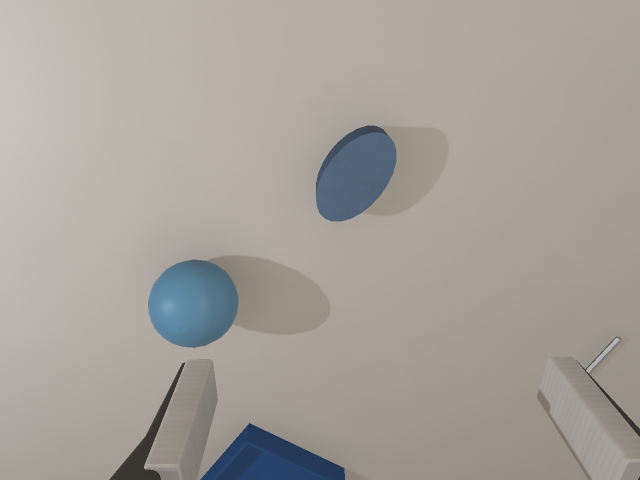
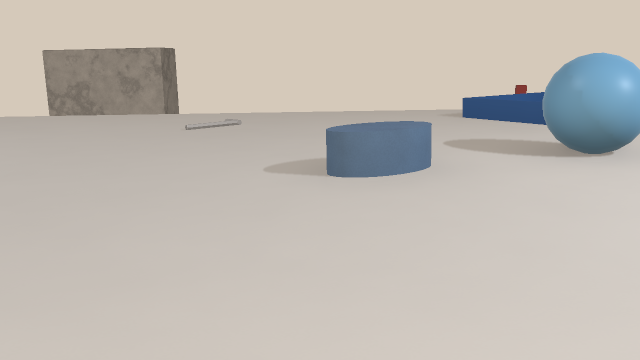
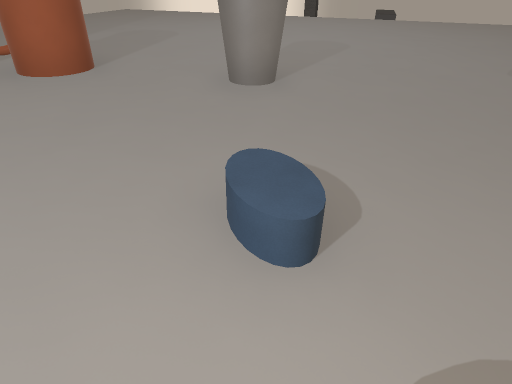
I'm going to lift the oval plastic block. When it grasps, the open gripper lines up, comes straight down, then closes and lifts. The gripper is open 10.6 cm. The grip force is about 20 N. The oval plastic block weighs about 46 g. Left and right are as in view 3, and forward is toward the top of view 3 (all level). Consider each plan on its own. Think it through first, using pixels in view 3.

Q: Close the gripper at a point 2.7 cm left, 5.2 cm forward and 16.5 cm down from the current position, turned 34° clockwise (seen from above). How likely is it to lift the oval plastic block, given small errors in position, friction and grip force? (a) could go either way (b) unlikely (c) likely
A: Open fingertips: (143, 171) and (326, 142)
Their height above the table: 1.8 cm
Way in: clear.
The fingers overlap it by 0.6 cm from their tips.
They meet a corner or a slope.
That's too steep for friction to hold.
Answer: b

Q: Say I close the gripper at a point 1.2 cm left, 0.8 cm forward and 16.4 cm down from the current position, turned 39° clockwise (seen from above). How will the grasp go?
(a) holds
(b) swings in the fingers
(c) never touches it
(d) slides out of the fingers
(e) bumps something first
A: Open fingertips: (149, 214) and (378, 182)
Their height above the table: 1.9 cm
Way in: clear.
The fingers overlap it by 0.5 cm from their tips.
Width at the pads: 3.9 cm
Once gripped, the pads press on it head-on.
Weight: about 46 g
Center of mass: (271, 200), 0.7 cm horizontally from the middle of where it's gripped
The pads can hold that.
Answer: a

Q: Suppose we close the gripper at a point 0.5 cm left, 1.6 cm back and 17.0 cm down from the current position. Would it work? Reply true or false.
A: Open fingertips: (201, 338) and (345, 187)
Their height above the table: 1.3 cm
Way in: clear.
The fingers overlap it by 1.2 cm from their tips.
They meet a corner or a slope.
That's too steep for friction to hold.
Answer: false

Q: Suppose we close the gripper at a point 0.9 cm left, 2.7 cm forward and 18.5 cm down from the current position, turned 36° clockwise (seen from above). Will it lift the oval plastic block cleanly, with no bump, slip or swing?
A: Open fingertips: (173, 230) and (364, 195)
Their height above the table: -0.2 cm
Way in: a finger hits the table at (385, 197).
Answer: No
